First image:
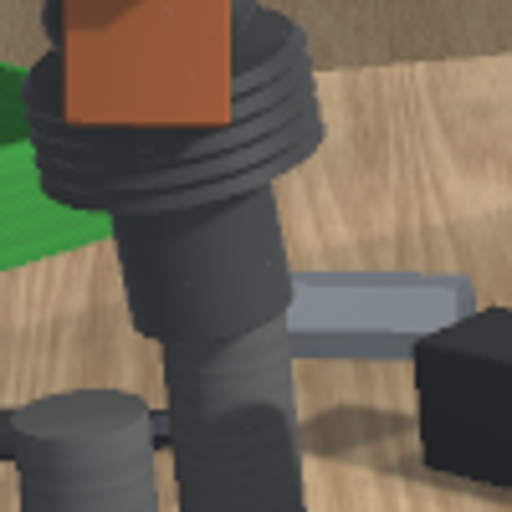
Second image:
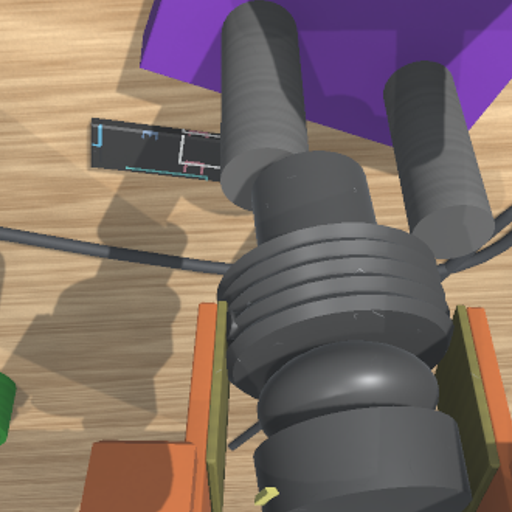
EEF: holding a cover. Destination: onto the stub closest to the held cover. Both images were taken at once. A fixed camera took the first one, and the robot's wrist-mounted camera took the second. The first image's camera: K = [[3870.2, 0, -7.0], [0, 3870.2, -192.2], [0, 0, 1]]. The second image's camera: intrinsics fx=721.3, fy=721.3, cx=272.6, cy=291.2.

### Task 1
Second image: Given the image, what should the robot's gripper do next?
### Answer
Swing the cover's rear end 4° left and 5° closer to the camera, pivoting on its leading end. Move the cover 7.9 mm left and 1.1 mm closer to the camera. Then guide it straight on.
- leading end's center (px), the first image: x=213, y=308
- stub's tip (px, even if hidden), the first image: x=220, y=301
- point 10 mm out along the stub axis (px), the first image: x=213, y=230
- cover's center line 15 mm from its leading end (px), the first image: x=191, y=204
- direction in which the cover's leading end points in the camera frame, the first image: [0.20, 0.95, 0.26]
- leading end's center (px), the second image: x=308, y=189
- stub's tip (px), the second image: x=266, y=181
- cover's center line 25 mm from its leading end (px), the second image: x=329, y=303
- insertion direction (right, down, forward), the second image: [-0.04, -0.81, 0.59]
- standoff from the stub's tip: 1.8 mm
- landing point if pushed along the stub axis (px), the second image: x=308, y=182
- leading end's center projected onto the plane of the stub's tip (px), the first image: x=214, y=321
